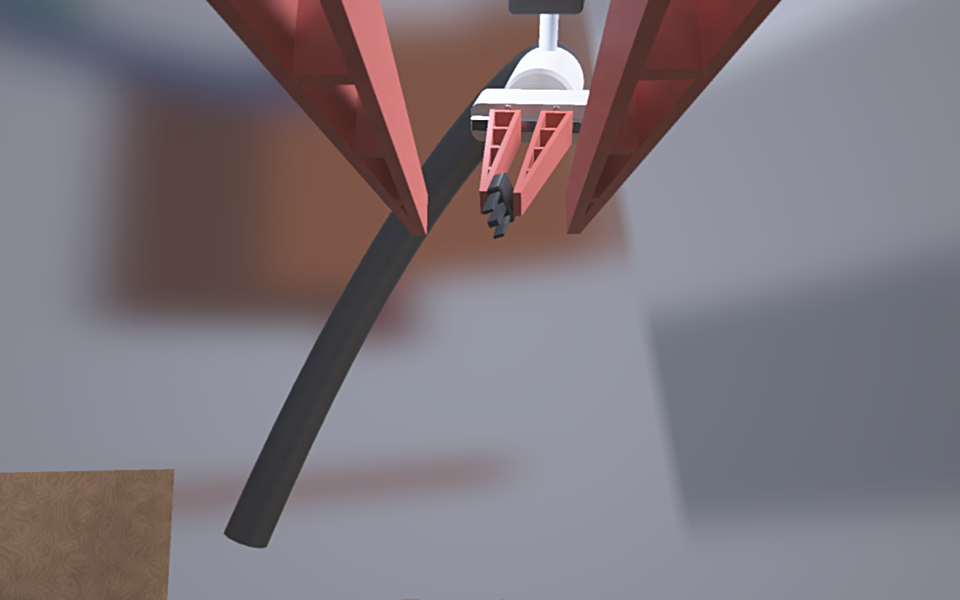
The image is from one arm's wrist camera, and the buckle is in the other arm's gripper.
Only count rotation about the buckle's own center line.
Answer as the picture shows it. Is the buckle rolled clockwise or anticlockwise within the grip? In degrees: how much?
anticlockwise, 21°

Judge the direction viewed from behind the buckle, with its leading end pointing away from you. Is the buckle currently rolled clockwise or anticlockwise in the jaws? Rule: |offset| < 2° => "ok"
clockwise

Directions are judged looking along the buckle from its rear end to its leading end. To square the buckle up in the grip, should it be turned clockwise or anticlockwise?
anticlockwise

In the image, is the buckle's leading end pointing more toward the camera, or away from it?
toward
